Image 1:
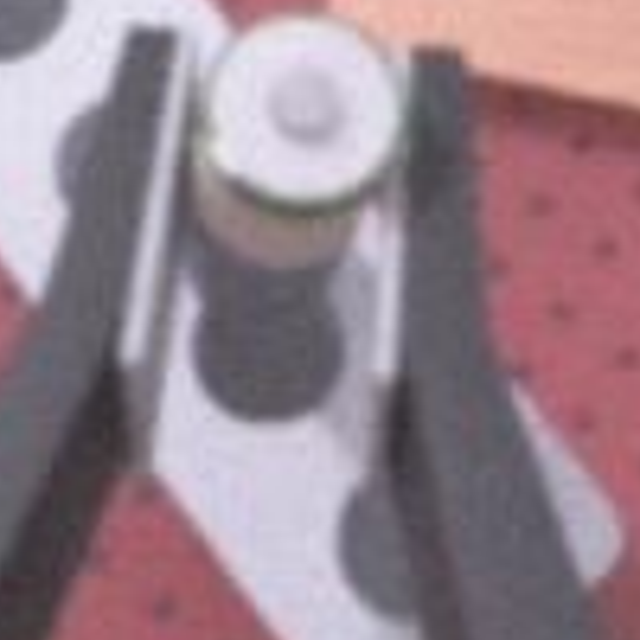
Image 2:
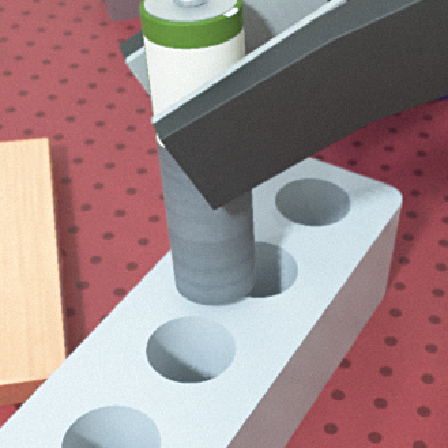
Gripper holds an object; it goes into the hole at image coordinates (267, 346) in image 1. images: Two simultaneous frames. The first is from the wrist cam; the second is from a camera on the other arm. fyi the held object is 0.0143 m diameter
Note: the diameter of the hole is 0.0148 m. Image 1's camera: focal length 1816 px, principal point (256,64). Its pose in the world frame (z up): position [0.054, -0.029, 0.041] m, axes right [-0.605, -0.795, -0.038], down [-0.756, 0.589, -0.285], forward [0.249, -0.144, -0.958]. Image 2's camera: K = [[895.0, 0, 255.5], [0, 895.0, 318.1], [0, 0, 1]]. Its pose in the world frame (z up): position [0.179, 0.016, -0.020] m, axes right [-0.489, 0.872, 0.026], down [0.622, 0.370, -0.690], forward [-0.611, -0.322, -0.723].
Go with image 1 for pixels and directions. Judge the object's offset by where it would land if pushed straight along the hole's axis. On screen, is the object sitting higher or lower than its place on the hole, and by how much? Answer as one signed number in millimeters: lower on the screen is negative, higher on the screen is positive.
+8 mm

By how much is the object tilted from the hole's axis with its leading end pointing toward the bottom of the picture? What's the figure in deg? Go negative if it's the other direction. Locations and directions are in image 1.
1.6

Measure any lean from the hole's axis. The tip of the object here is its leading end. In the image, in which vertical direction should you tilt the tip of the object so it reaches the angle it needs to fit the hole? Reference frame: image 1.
Up
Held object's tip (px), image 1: (258,258)
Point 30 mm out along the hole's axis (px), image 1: (255,294)
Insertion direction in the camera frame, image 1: [0.04, 0.28, 0.96]
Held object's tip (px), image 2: (215,280)
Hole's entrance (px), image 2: (257,269)
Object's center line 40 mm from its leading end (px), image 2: (196,68)
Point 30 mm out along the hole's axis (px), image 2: (262,127)
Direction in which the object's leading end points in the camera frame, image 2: [0.04, 0.75, 0.67]
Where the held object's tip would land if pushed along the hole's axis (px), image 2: (215,283)
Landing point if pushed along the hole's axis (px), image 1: (259,259)

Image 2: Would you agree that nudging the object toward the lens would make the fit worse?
Yes
